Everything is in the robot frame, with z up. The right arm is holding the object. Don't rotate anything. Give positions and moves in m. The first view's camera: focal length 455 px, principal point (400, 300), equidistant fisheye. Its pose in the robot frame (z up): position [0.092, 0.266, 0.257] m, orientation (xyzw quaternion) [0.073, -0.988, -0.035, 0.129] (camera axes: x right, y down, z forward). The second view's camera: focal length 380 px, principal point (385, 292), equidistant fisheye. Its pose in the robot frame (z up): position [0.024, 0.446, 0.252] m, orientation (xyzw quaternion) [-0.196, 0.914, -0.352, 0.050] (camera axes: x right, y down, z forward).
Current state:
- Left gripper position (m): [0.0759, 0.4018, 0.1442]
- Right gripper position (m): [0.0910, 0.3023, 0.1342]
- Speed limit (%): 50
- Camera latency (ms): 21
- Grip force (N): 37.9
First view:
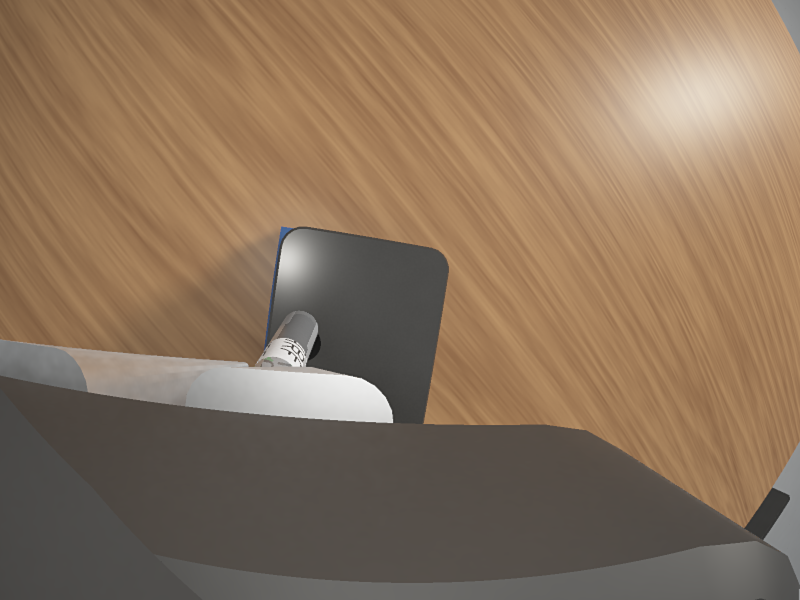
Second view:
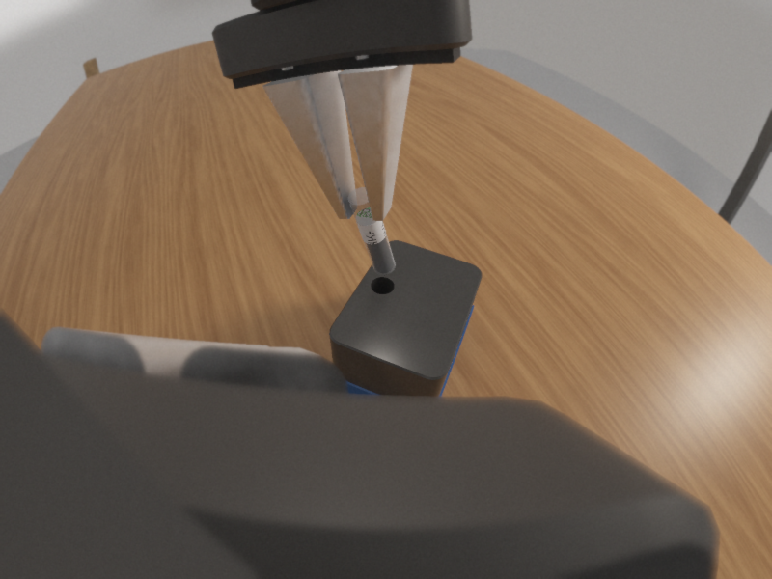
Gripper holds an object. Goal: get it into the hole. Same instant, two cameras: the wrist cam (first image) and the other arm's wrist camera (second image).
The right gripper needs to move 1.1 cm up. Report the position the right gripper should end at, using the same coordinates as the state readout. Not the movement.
[0.0910, 0.3023, 0.1452]

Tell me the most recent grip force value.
37.9 N

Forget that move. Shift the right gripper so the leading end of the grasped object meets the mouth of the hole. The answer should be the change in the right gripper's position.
[-0.0020, 0.0075, -0.0083]
